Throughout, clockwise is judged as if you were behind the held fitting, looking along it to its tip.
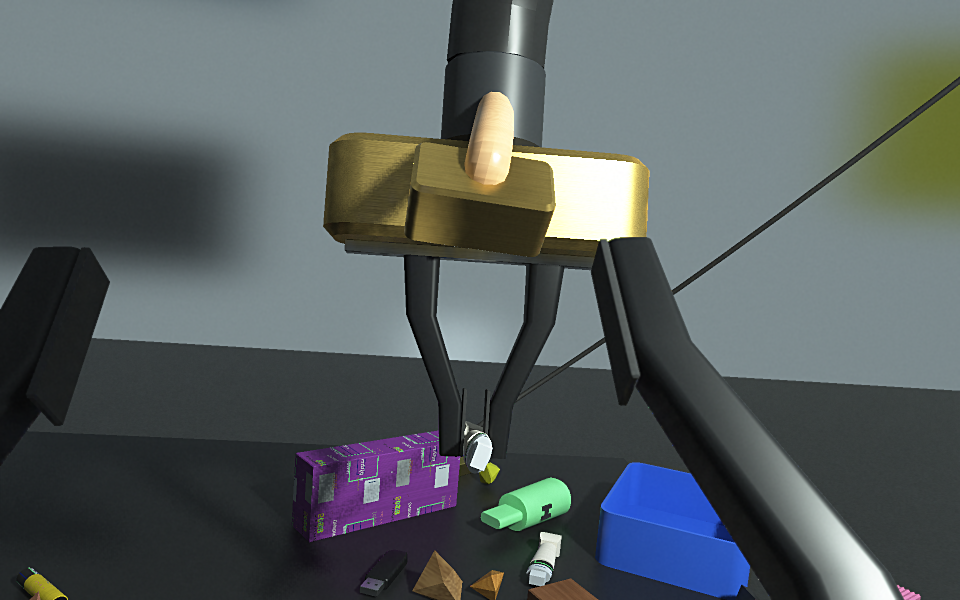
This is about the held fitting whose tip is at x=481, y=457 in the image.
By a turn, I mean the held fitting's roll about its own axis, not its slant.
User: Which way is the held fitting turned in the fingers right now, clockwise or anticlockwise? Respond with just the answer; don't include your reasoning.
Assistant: anticlockwise
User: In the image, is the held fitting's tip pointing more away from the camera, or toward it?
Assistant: toward
